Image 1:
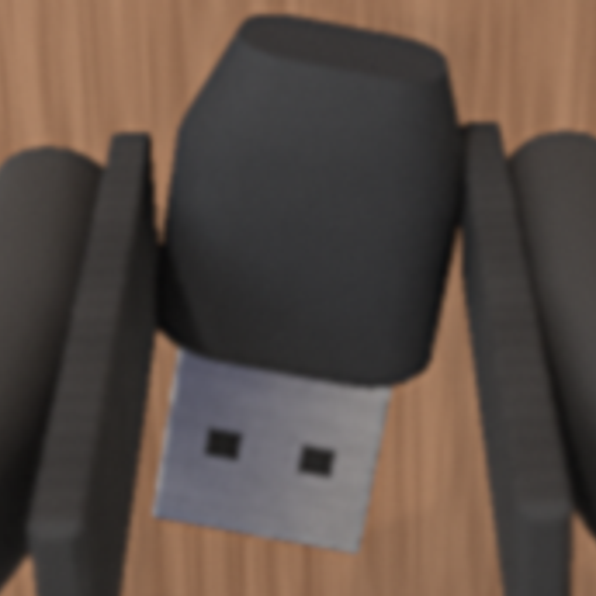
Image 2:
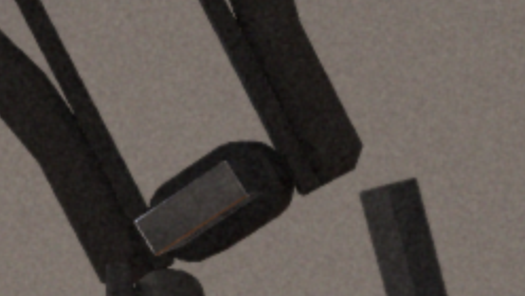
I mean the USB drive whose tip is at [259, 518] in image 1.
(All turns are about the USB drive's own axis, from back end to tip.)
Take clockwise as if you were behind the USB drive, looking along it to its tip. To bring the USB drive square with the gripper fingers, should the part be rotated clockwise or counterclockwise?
Counterclockwise
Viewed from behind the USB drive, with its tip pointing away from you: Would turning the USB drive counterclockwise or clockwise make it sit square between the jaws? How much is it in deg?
5 degrees counterclockwise
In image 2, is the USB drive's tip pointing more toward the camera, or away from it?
Toward
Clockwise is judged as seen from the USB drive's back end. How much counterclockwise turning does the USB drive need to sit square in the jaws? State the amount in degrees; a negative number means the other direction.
+5
